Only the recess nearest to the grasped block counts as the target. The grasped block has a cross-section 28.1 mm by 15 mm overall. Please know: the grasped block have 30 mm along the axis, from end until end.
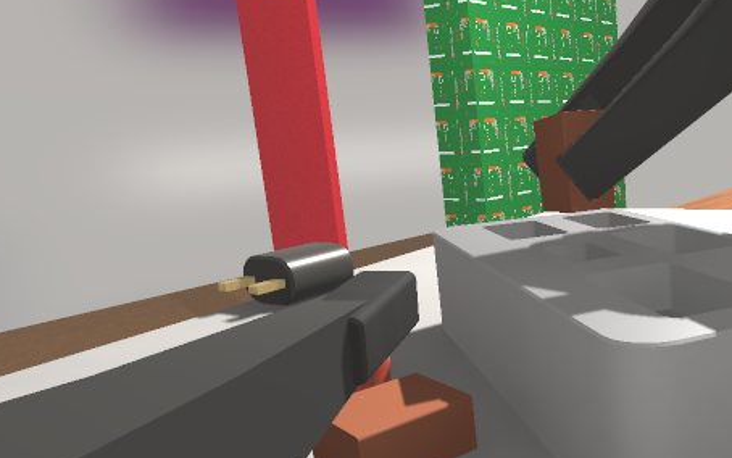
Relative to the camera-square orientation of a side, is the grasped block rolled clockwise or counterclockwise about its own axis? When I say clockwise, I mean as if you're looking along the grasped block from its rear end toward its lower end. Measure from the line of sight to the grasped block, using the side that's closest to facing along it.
counterclockwise
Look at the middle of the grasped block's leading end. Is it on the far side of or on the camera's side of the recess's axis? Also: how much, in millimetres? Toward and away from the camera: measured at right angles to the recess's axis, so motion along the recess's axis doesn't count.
Unclear from this view: somewhere between 1.0 mm to the camera's side and 11.0 mm to the far side. A closer look or another angle would help.
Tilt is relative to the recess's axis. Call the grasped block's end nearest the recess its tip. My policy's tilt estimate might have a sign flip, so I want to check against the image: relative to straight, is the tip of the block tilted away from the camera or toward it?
The tip is tilted toward the camera.
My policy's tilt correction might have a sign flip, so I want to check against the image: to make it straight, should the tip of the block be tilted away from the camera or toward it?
The tip should be tilted away from the camera.
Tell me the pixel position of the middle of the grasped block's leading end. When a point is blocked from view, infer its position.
(578, 209)
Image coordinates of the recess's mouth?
(580, 251)
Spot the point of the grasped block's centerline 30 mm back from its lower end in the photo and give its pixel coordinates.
(568, 117)
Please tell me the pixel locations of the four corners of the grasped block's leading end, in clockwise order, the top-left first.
(542, 212), (582, 207), (617, 207), (572, 212)
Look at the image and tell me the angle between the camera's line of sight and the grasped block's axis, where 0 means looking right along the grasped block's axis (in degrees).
87°
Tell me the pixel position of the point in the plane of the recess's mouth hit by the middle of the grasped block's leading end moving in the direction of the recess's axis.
(580, 248)
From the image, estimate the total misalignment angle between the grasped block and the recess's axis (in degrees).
5°
